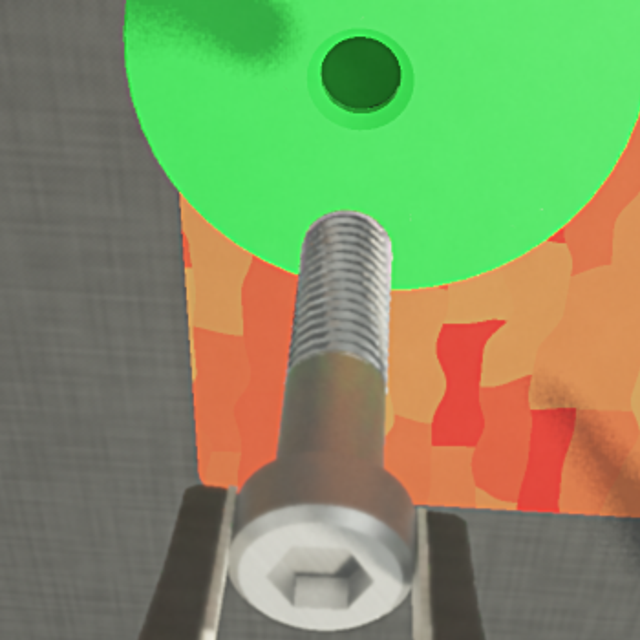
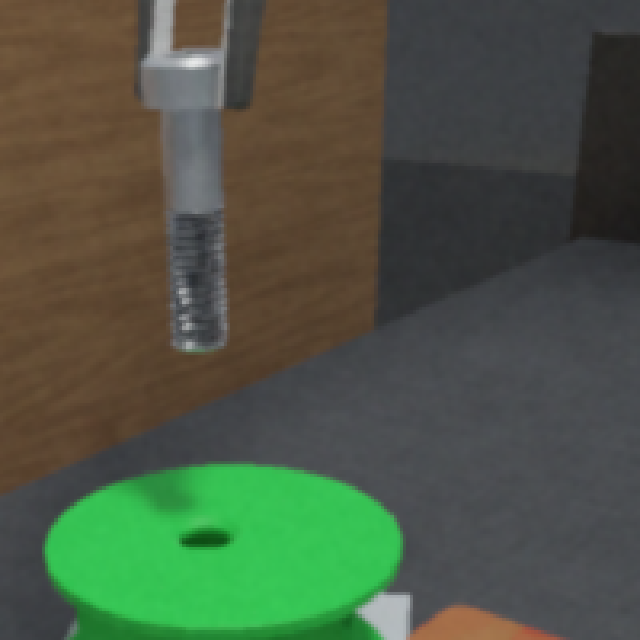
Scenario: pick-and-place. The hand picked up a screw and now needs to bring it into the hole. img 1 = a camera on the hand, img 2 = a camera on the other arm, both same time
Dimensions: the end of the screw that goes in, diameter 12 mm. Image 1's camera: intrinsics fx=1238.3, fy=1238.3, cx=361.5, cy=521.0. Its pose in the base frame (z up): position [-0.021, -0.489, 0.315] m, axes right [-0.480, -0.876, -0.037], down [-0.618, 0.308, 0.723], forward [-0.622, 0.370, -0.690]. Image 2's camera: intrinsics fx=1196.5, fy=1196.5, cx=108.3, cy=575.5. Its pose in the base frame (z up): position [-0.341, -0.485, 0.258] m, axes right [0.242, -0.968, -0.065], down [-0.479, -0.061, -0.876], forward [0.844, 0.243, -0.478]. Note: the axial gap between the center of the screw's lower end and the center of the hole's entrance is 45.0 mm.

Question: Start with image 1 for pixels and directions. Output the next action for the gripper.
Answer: It's lined up and straight, so push it straight in.
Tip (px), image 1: [347, 246]
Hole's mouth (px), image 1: [360, 80]
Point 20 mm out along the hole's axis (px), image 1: [355, 147]
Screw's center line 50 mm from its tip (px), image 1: [324, 529]
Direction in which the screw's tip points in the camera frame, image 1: [0.04, -0.73, 0.68]
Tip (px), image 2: [199, 343]
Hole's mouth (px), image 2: [205, 532]
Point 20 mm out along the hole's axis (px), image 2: [202, 452]
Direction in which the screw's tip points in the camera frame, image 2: [0.07, 0.87, 0.48]
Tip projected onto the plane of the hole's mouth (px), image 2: [205, 532]
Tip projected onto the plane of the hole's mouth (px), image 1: [360, 80]
